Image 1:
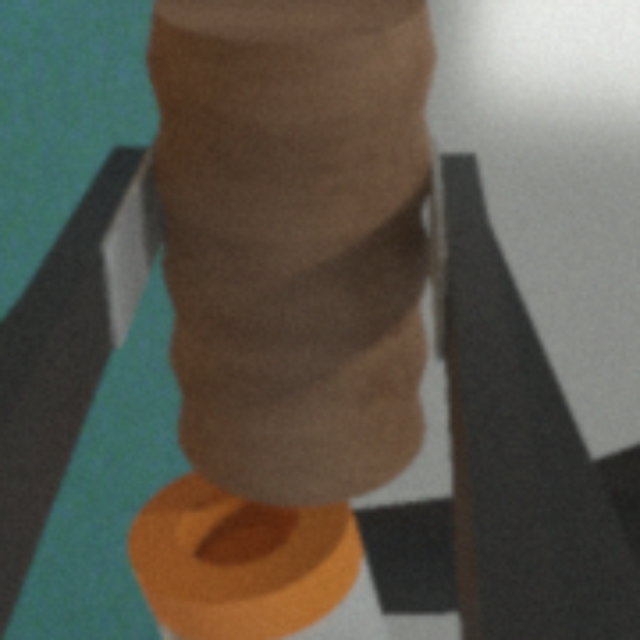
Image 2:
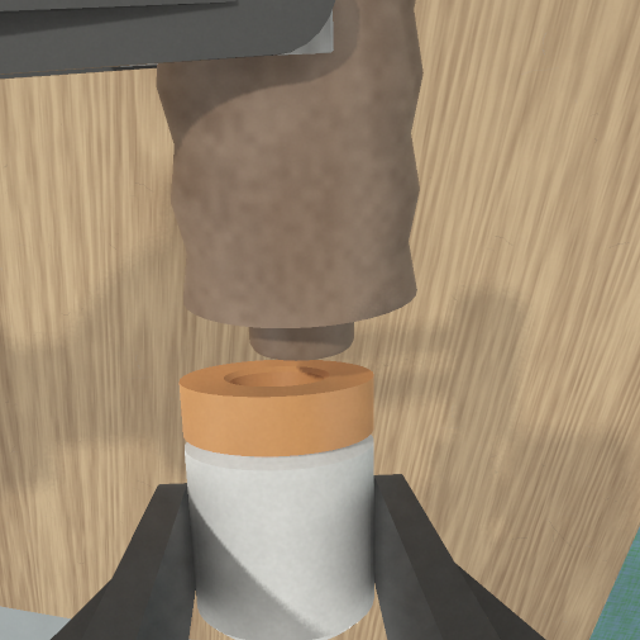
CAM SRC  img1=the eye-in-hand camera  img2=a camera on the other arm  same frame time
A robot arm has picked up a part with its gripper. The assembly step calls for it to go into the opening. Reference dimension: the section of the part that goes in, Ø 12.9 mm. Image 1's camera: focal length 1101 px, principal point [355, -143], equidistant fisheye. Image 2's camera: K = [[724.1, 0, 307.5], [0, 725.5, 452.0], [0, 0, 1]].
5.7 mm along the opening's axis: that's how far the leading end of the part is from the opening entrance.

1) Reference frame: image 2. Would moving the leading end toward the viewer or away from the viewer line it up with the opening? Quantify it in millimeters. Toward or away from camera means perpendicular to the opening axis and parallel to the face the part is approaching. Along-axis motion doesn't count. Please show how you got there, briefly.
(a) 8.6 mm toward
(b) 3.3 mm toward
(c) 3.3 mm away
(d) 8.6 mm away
Image 2: leading end at [302, 343], opening at [276, 375]
Image 1: leading end at [302, 466], opening at [237, 524]
Let g be the gap along the axis, d the offset away from image 2's camera, and s the offset to the right in image 2
s ≈ 3.5 mm
In image 2 it looks 3.9 mm out along the axis: 0.98 g + 0.19 d = 3.9
In image 1 it looks 9.3 mm across the axis (right is positive): -0.93 d + 0.36 s = 9.3
Solving: g = 5.7 mm, d = -8.6 mm
Answer: d
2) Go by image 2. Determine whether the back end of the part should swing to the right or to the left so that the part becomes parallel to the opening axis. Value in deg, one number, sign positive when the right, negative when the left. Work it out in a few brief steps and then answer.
Leading end at [302, 343]
30 mm back along its center line: [289, 68]
If it were straight, that would be at [294, 74]
The difference has a component of 5.6 px to the left
At about 9.25 px/mm, that's 5.6 / 9.25 = 0.6 mm
Its back end leans asin(0.6 / 30) = 1° that way, so its leading end points to the right
Answer: 1
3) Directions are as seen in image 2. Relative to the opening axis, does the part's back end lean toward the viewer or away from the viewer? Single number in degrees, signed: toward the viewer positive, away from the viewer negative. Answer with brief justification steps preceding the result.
If it were straight, the part would be seen about 82° from end-on
It's seen about 71° from end-on
Its back end leans 82 - 71 = 11° toward the viewer, so its leading end points away from the viewer
Answer: 11
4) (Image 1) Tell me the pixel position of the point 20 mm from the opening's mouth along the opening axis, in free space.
[193, 393]
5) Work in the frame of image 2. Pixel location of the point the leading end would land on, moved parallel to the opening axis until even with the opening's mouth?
[303, 388]
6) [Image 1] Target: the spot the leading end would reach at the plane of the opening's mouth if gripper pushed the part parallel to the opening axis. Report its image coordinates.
[313, 500]
